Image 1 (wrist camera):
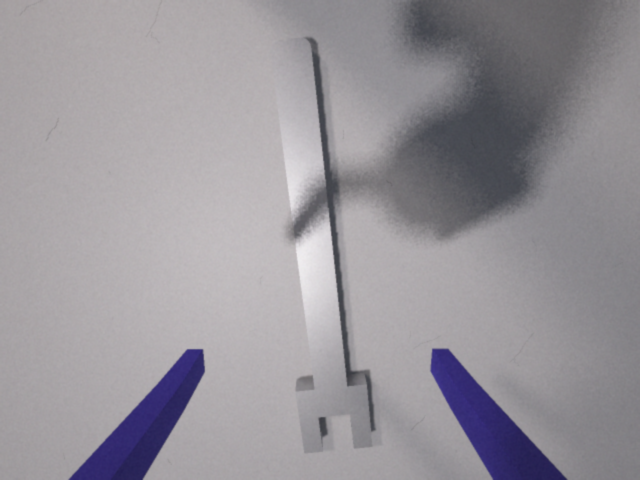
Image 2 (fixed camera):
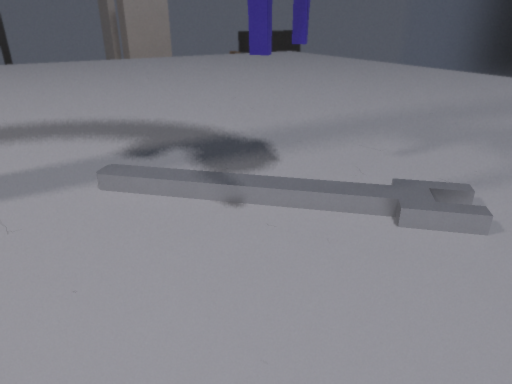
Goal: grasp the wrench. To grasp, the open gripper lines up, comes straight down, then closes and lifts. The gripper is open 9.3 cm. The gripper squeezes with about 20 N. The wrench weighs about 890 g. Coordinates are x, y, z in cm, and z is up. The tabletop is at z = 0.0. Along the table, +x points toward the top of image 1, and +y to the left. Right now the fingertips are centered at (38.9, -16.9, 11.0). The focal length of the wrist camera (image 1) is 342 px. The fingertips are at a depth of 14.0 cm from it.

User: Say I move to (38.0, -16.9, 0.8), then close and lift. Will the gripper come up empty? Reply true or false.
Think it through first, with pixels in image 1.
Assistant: Open fingertips: (253, 289) and (384, 289)
Their height above the table: 0.8 cm
Way in: clear.
The fingers overlap it by 0.6 cm from their tips.
Width at the pads: 2.5 cm
Once gripped, the pads press on it about 5° from head-on.
Weight: about 890 g
Center of mass: (319, 288), 0.1 cm horizontally from the middle of where it's gripped
The pads can hold that.
Answer: false
